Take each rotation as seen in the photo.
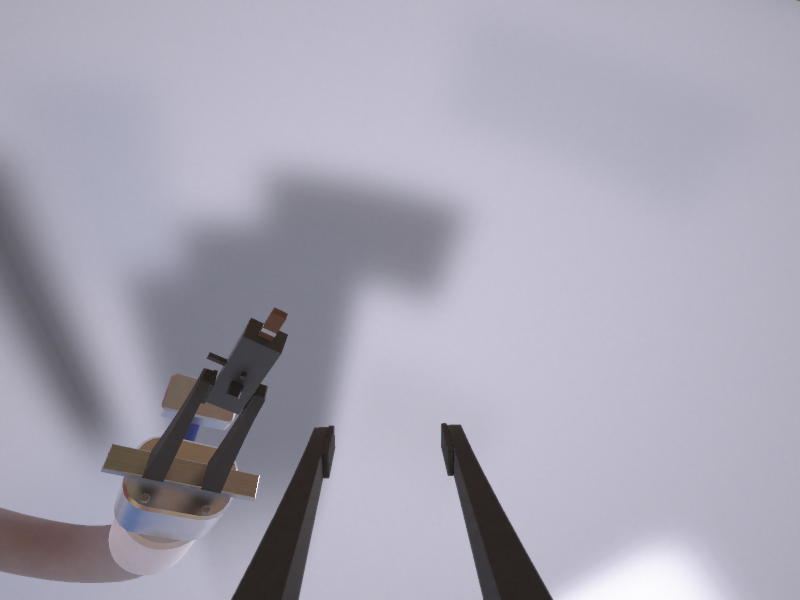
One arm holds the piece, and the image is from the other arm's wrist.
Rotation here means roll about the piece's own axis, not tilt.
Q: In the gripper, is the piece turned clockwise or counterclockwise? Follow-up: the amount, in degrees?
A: clockwise, 7 degrees

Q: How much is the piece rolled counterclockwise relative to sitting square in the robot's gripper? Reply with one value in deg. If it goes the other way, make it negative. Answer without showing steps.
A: -7
